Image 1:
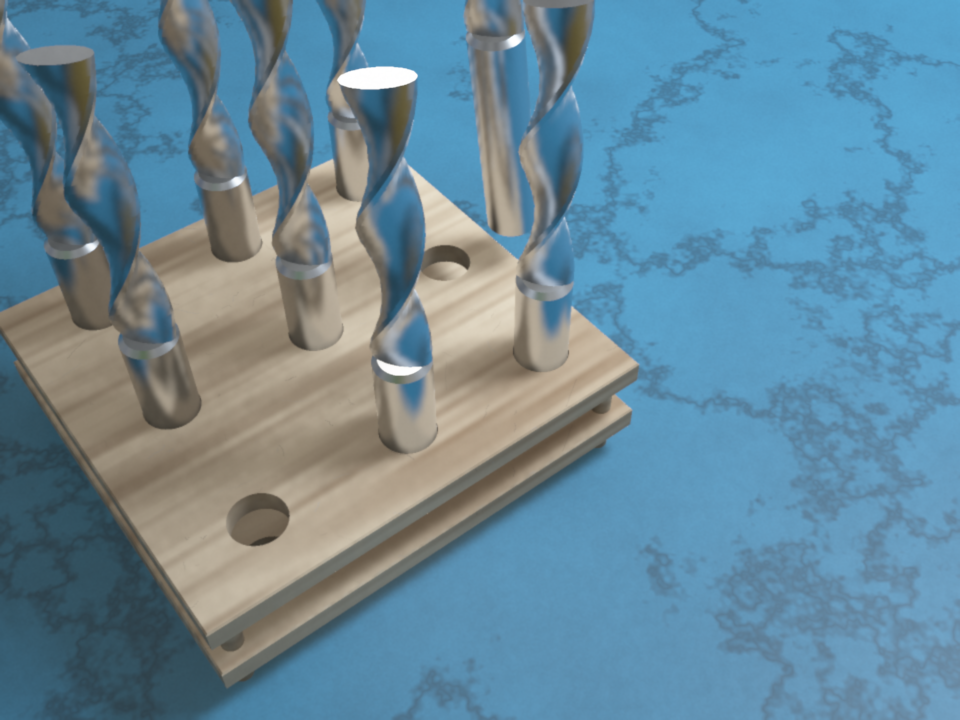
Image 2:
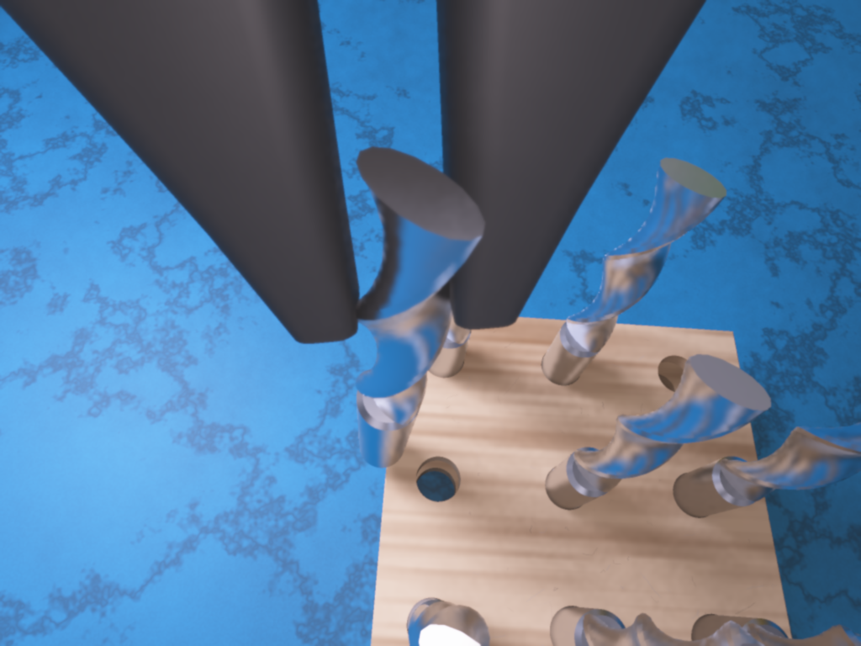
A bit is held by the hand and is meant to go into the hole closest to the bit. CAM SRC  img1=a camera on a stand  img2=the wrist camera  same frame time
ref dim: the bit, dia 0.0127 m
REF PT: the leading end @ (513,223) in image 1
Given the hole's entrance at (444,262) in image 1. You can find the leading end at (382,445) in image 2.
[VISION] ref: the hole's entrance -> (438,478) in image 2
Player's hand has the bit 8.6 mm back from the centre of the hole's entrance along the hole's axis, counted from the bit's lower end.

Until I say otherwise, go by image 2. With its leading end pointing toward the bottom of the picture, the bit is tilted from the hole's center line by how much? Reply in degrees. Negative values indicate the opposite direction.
-4
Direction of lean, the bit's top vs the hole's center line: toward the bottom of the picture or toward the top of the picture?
down
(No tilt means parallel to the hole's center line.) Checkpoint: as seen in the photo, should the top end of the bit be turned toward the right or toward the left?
left
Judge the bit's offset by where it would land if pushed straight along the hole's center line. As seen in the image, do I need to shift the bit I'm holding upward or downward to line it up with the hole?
downward
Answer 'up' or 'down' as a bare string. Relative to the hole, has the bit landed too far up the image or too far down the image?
up
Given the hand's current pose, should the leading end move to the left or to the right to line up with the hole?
right
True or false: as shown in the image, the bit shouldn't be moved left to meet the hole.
True
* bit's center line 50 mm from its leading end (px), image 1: (496,47)
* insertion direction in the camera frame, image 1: [0.01, 0.66, 0.75]
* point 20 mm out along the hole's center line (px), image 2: (442,464)
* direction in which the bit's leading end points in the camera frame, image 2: [-0.11, 0.36, 0.93]
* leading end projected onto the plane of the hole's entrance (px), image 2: (383,452)
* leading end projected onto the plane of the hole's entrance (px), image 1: (512,248)
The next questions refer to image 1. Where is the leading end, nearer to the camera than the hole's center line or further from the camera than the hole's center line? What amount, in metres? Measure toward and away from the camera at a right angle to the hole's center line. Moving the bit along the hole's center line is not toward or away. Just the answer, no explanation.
further, 0.0049 m
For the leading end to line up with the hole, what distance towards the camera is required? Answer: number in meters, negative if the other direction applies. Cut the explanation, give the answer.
+0.0049
